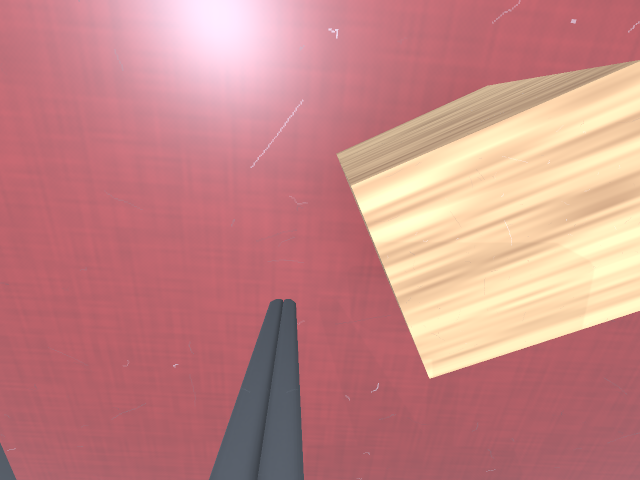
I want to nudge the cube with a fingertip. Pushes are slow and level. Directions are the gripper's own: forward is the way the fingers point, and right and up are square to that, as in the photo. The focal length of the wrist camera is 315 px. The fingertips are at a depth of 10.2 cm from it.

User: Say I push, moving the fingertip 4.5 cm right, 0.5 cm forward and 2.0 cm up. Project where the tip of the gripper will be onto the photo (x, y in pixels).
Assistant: (429, 250)

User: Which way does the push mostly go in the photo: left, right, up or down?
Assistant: right

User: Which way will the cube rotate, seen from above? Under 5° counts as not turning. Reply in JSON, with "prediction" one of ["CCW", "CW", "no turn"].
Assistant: {"prediction": "no turn"}
